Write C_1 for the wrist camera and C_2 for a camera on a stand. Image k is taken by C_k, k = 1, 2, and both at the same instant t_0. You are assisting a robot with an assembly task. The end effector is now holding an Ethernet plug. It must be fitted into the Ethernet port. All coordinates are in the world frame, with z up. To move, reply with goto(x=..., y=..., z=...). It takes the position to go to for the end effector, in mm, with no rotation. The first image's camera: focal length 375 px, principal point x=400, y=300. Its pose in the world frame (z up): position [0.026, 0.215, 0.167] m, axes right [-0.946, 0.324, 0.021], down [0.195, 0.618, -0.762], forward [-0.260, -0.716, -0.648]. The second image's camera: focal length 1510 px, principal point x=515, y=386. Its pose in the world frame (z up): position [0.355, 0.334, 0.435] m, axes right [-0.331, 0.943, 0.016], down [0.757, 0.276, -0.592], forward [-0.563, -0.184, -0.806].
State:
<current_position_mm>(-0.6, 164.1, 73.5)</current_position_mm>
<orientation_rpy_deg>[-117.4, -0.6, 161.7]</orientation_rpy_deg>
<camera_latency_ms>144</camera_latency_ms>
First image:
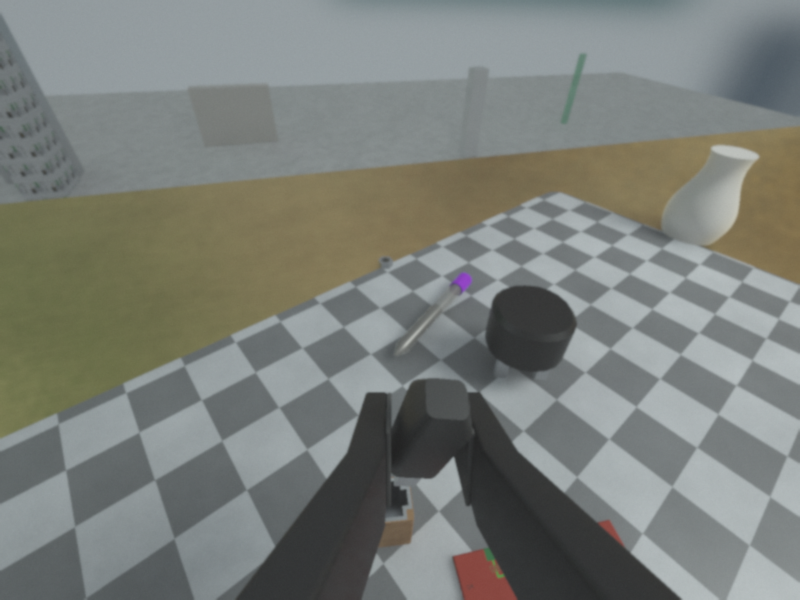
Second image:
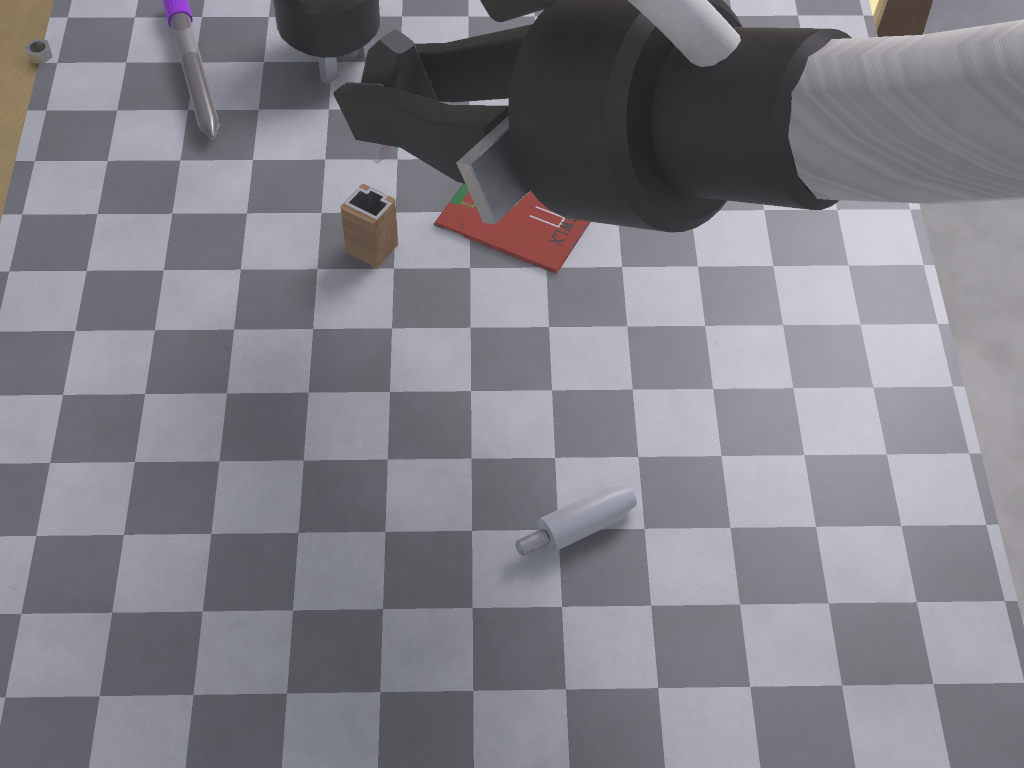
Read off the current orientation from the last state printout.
[-117.4, -0.6, 161.7]

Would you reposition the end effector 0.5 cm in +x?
goto(x=4.4, y=164.1, z=73.5)

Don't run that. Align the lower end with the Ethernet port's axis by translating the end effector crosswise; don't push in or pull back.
goto(x=3.2, y=163.0, z=73.5)
